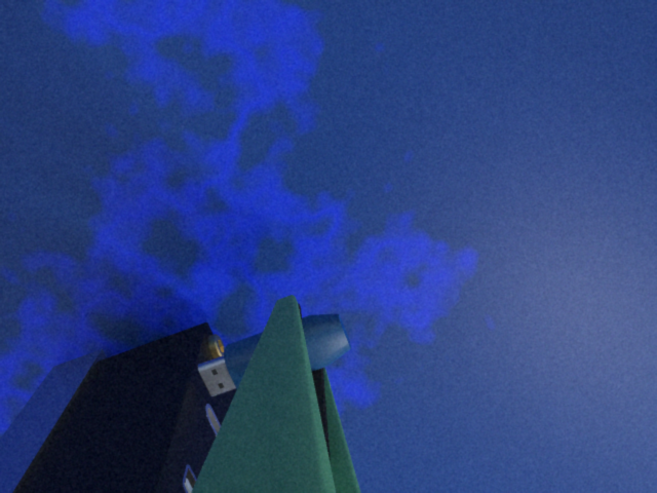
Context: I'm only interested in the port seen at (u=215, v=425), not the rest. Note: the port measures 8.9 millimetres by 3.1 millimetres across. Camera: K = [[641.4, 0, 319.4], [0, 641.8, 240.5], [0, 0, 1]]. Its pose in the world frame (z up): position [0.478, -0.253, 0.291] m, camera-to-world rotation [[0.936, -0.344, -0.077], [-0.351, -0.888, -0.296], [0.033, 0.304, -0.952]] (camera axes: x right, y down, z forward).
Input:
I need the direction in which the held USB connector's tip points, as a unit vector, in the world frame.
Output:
[-1.00, 0.00, 0.00]
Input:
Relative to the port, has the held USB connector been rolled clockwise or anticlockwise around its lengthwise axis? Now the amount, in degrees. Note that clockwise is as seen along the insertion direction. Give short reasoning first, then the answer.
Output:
Across its tip, its midline runs from (197, 365) to (212, 395)
Matched to the port, that would run from (197, 365) to (212, 395)
So it's rolled about 0°
So: 0 deg
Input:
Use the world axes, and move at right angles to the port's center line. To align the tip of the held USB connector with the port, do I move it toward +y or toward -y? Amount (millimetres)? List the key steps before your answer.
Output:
Move toward the bottom of the picture ≈ 10.0 mm, along [0.00, -0.89, 0.46]
Move further from the camera ≈ 5.1 mm, along [0.00, -0.46, -0.89]
y: 10.0 × -0.89 + 5.1 × -0.46 = -11.2 mm
So: 11.2 mm -y
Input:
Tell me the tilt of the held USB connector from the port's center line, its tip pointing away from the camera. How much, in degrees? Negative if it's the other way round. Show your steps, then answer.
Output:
Tip at (204, 380)
30 mm back along its center line: (330, 336)
If it were straight, that would be at (330, 336)
The difference has a component of 0.0 px nearer to the camera
At about 0.53 px/mm, that's 0.0 / 0.53 = 0.0 mm
Its rear end leans asin(0.0 / 30) = 0° that way
So: 0
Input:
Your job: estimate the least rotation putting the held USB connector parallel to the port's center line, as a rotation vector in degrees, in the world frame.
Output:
[0, 0, 0]
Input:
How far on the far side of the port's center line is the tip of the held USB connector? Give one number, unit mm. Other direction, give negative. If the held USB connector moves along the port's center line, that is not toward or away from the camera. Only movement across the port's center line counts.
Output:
-5.1
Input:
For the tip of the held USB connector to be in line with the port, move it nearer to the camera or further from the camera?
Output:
Further
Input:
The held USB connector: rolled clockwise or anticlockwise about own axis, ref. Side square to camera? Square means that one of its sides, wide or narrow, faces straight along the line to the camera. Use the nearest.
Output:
Anticlockwise
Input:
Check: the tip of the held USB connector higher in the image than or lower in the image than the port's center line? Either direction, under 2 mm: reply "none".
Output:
Higher
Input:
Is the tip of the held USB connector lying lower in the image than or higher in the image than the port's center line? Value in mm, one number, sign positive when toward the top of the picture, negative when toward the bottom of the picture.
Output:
10.0
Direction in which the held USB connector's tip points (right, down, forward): [-0.94, 0.34, 0.08]
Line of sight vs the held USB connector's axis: 72 deg
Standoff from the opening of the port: 2.2 mm
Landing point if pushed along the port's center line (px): (195, 384)
